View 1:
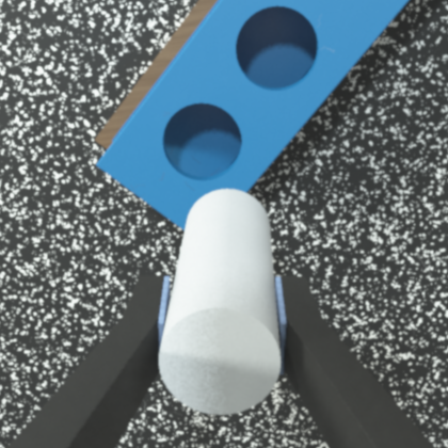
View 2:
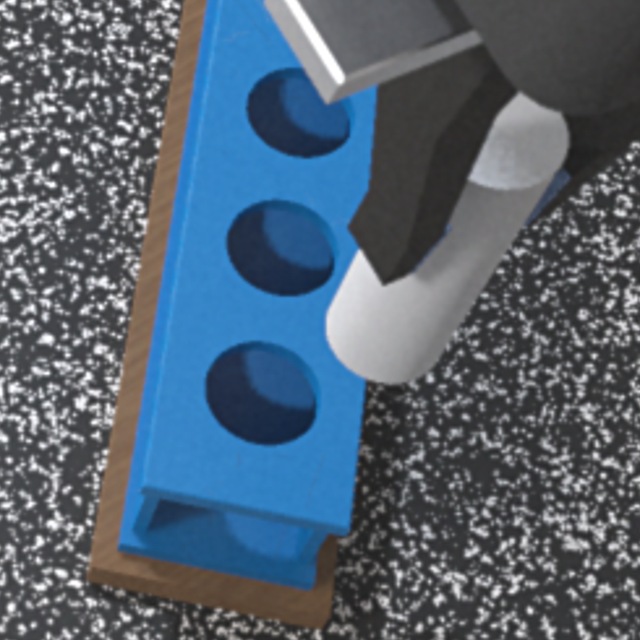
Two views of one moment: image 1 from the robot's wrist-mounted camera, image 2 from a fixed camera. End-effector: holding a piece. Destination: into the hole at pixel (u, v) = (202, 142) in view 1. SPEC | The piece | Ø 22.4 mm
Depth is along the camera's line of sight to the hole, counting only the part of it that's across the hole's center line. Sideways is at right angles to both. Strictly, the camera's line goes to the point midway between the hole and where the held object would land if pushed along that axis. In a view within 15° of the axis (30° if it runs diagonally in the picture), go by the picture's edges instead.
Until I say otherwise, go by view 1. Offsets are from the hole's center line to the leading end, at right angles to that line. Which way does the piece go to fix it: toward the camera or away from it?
Toward the camera, 11.5 mm.

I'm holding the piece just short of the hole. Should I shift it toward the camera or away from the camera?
I should shift it toward the camera.

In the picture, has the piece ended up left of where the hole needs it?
No
